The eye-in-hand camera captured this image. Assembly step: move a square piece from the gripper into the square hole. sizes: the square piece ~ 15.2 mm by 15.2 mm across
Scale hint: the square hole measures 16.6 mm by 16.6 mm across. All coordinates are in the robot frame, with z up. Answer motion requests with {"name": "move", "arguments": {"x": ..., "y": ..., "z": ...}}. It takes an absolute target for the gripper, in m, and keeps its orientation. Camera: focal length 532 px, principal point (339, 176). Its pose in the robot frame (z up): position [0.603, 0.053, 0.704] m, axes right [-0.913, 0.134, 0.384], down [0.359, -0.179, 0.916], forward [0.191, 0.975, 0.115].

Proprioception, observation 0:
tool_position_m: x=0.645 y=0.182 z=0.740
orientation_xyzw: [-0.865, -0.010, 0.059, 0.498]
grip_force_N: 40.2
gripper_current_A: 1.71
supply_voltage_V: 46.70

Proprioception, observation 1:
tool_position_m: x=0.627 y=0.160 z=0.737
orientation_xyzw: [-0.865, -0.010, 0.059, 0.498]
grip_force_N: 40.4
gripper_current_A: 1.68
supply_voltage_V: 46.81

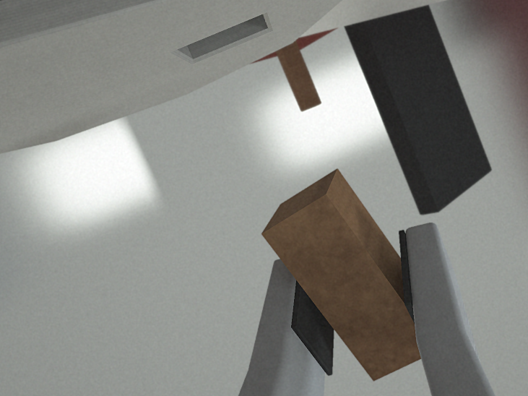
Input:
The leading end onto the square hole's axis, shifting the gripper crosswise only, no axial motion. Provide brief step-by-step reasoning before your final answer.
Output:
Now at x=0.627 y=0.160 z=0.737
Move by x=0.001 y=-0.001 z=0.000
x: 0.627 + 0.001 = 0.628
y: 0.160 - 0.001 = 0.159
z: 0.737 + 0.000 = 0.737
Answer: {"name": "move", "arguments": {"x": 0.628, "y": 0.159, "z": 0.737}}

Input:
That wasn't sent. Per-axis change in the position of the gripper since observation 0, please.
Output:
x=-0.018 y=-0.022 z=-0.003
